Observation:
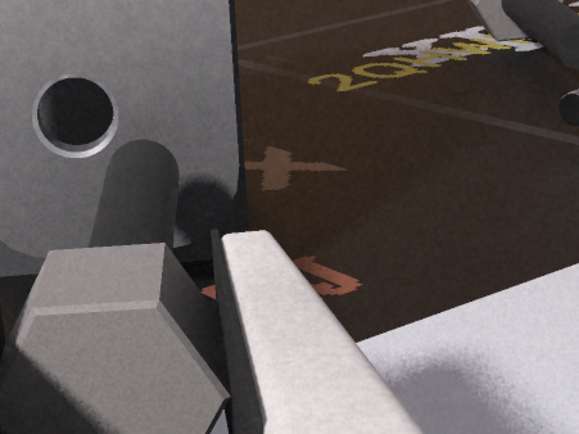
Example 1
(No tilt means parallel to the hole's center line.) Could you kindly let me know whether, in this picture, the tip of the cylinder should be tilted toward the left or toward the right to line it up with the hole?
The tip should be tilted toward the left.
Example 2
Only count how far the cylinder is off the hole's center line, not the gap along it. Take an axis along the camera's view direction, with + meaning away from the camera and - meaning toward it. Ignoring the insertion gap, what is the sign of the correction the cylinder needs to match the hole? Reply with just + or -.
-
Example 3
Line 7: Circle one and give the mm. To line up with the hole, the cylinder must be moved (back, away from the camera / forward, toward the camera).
Forward, toward the camera, 3.5 mm
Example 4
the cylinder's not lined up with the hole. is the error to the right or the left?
to the right
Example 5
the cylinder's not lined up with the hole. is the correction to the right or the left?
to the left
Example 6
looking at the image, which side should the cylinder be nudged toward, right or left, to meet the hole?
left
